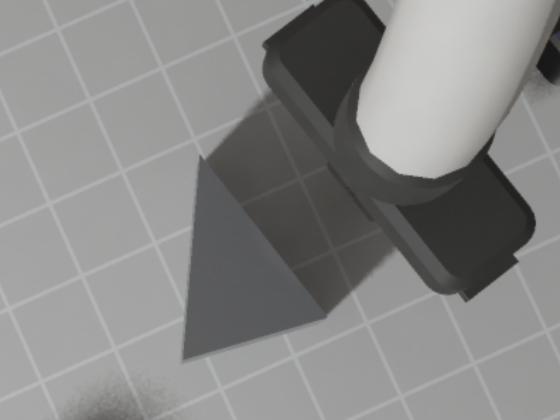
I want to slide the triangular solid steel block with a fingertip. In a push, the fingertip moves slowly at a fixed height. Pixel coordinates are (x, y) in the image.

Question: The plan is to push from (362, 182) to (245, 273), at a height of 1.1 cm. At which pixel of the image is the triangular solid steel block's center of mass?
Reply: (233, 281)

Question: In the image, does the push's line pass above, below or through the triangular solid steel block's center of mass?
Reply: Through it

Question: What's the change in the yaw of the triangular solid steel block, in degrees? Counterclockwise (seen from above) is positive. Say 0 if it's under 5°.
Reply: 0
